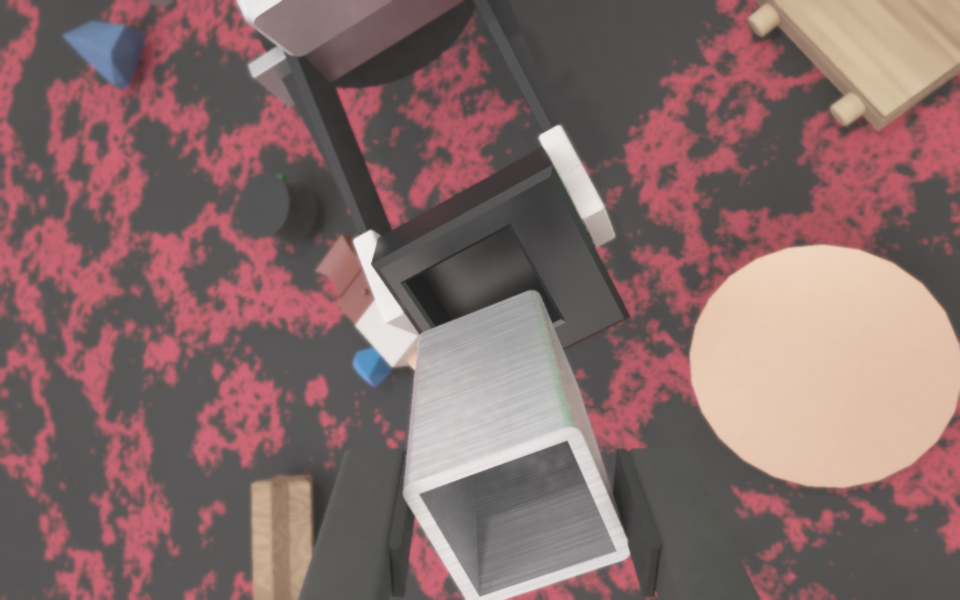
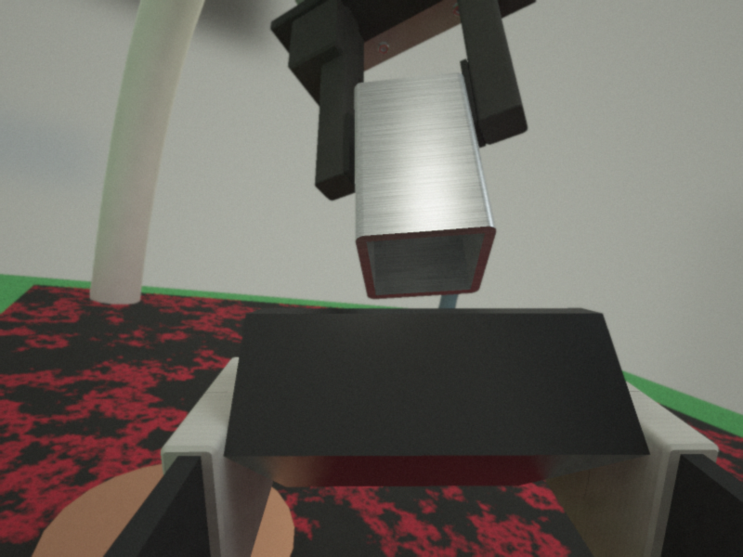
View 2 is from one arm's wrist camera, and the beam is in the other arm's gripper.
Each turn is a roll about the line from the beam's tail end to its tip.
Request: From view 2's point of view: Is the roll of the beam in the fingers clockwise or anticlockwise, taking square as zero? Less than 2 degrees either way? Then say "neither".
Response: Clockwise

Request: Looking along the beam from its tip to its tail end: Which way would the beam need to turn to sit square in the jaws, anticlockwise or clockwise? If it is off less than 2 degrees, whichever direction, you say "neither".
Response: Anticlockwise

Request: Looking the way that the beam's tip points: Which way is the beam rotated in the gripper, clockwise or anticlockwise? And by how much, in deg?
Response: 23 degrees anticlockwise
